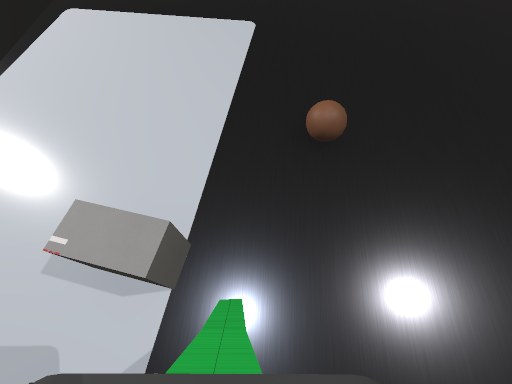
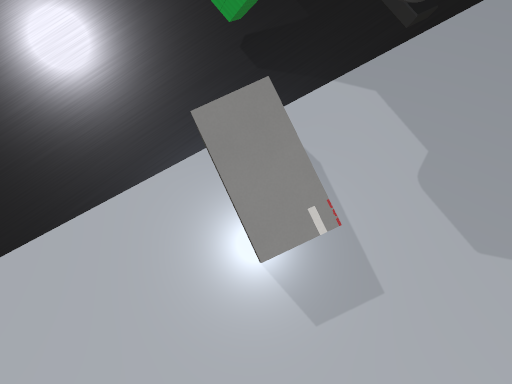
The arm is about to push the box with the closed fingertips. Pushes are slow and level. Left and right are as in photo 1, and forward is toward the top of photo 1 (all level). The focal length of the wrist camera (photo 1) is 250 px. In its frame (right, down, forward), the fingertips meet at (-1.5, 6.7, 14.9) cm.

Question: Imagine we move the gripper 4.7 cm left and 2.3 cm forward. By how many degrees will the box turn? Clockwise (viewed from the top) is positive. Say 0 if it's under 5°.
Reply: 0
